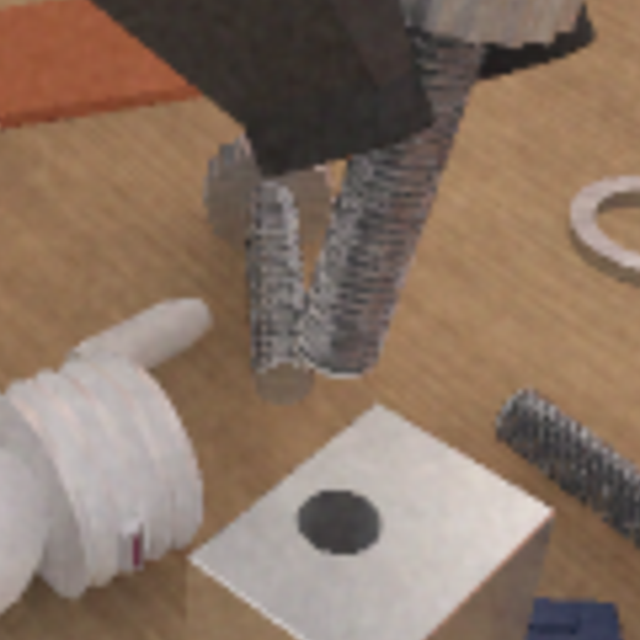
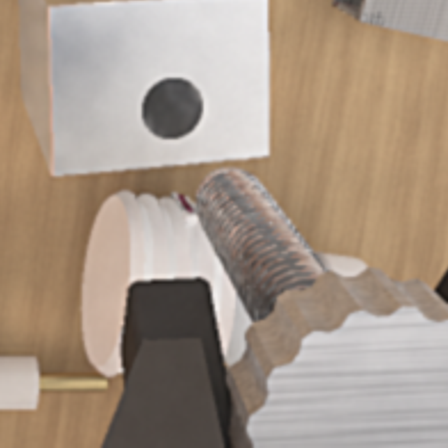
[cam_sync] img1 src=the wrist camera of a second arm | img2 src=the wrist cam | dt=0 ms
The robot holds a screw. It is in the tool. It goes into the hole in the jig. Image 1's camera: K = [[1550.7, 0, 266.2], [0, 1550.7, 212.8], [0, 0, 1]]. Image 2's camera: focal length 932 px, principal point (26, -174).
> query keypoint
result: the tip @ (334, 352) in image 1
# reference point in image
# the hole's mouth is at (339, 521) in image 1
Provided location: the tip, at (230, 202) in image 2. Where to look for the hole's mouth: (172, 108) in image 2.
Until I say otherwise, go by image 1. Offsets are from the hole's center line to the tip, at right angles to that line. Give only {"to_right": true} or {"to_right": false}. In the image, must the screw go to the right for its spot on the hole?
{"to_right": true}

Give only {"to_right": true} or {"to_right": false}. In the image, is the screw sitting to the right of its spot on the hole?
{"to_right": false}

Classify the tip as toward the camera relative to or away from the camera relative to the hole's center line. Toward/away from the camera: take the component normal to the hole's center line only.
Away

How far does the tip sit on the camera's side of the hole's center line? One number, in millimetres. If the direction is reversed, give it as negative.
-2.0

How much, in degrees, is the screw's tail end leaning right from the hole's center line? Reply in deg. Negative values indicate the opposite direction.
9.4

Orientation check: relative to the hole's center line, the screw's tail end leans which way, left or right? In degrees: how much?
Right, 9.4 degrees

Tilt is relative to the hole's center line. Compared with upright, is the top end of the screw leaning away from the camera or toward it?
away

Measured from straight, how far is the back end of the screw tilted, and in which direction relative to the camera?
2.1°, away from the camera

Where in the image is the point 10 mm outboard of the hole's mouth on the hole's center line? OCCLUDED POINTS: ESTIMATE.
(345, 473)

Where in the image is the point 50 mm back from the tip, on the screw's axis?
(437, 35)

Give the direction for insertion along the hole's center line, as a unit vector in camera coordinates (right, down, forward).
[-0.05, 0.80, 0.59]

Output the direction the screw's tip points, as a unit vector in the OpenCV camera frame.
[-0.22, 0.79, 0.57]

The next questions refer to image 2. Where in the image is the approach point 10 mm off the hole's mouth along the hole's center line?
(188, 129)

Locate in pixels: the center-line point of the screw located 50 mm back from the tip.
(337, 370)

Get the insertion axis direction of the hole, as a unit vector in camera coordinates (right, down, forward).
[-0.14, -0.08, 0.99]

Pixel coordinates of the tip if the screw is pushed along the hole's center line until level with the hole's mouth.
(173, 127)

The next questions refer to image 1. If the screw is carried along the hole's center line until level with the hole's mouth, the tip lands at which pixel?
(318, 508)

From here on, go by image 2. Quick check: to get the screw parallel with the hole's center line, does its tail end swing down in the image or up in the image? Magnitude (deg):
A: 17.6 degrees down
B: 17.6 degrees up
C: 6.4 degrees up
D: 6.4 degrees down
D

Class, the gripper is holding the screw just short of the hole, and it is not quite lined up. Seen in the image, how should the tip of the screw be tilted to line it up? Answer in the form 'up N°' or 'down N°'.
up 6.4°
